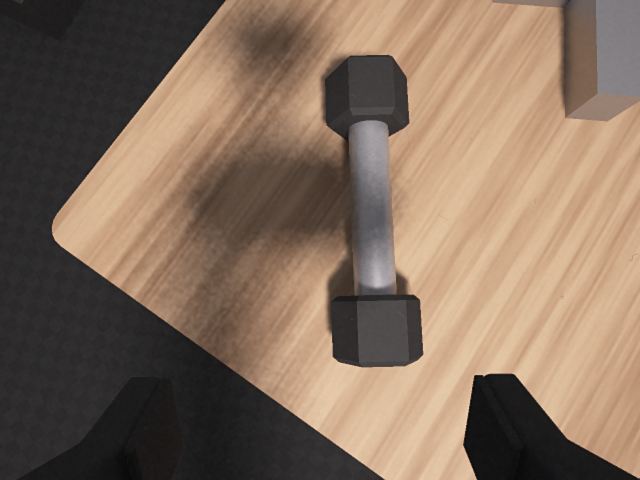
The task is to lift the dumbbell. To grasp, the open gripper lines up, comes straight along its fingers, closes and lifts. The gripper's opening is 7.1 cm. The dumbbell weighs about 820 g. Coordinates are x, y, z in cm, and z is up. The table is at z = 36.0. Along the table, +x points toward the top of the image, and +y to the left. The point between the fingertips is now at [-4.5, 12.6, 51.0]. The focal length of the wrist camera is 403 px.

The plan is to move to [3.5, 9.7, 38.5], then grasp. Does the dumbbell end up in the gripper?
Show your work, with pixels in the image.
Open fingertips: [311, 208] and [433, 206]
Their height above the table: 2.5 cm
Way in: clear.
The fingers overlap it by 1.6 cm from their tips.
Width at the pads: 2.3 cm
Once gripped, the pads press on it head-on.
Weight: about 820 g
Center of mass: [371, 209]
The pads can hold that.
Answer: Yes
